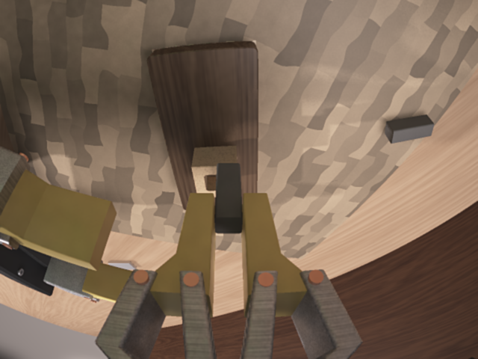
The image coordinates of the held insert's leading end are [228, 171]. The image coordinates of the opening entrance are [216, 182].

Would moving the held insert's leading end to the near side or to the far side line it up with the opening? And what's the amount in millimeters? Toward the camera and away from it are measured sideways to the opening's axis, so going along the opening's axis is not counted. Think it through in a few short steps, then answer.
Leading end at [228, 171], opening at [216, 182]
Gap along the axis ≈ 2.5 mm
Pushed straight in, it lands at [228, 168]
Its miss has a component of 14.8 px to the near side
Scale that way ≈ 1.45 px/mm
Offset = 14.8 / 1.45 = 10.2 mm
Answer: 10.2 mm to the far side
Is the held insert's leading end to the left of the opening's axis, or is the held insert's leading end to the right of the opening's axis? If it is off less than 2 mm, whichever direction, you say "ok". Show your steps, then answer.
Leading end at [228, 171], opening at [216, 182]
Gap along the axis ≈ 2.5 mm
Pushed straight in, it lands at [228, 168]
Its miss has a component of 11.9 px right
Scale that way ≈ 1.98 px/mm
Offset = 11.9 / 1.98 = 6.0 mm
Answer: Right
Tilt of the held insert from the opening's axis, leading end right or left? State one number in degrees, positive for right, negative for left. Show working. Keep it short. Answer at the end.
Leading end at [228, 171]
30 mm back along its center line: [228, 221]
If it were straight, that would be at [228, 221]
The difference has a component of 0.0 px left
At about 2.46 px/mm, that's 0.0 / 2.46 = 0.0 mm
Its rear end leans asin(0.0 / 30) = 0° that way
Answer: 0
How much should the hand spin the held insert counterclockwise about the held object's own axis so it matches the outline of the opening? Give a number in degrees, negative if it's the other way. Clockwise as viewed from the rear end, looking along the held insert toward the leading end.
+3
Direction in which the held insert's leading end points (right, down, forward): [0.00, -0.69, 0.72]
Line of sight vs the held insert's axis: 42 degrees
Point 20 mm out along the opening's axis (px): [214, 212]
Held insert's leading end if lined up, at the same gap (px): [216, 186]
